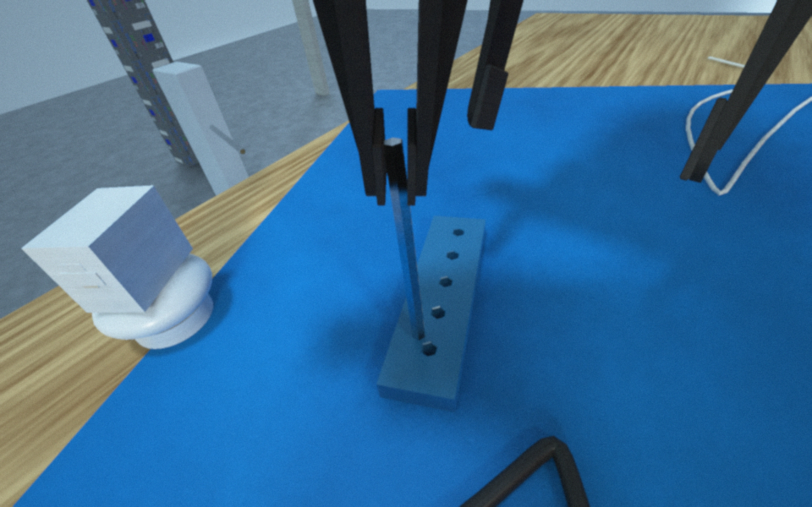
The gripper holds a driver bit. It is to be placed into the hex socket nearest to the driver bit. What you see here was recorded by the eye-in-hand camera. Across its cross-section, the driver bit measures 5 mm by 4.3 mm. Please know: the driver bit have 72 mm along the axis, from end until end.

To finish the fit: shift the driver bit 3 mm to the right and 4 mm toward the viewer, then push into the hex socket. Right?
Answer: No. Roll the driver bit 13.7° clockwise, as seen from its rear end. Then make that move, and guide it straight in.

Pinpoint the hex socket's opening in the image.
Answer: (429, 348)

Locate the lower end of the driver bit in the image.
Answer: (418, 335)

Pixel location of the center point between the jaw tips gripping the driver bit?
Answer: (396, 187)

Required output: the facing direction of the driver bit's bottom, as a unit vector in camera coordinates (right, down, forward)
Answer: [0.11, 0.75, 0.65]

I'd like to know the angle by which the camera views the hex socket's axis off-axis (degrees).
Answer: 34.3°

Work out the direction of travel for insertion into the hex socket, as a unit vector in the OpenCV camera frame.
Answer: [0.10, 0.75, 0.66]

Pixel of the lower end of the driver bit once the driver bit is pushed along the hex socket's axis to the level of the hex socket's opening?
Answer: (419, 339)
